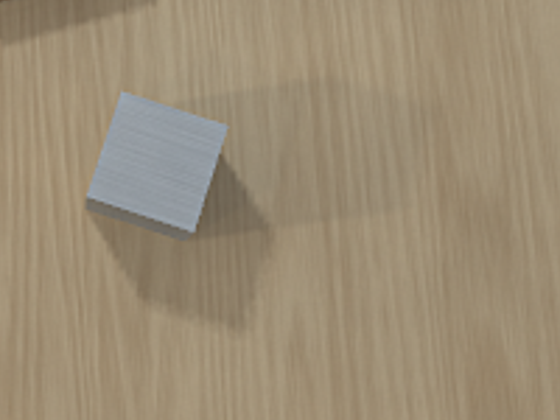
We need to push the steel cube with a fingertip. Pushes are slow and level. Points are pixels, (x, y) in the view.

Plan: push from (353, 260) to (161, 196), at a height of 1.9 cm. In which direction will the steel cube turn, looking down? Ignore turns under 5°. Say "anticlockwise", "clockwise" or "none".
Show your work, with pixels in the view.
In the view, it goes mostly left.
The center of mass is at (153, 169). Projected to the push's height, it's at (155, 165).
The push's line passes below the center of mass.
Pushing left, below the center of mass, turns it clockwise.
Answer: clockwise
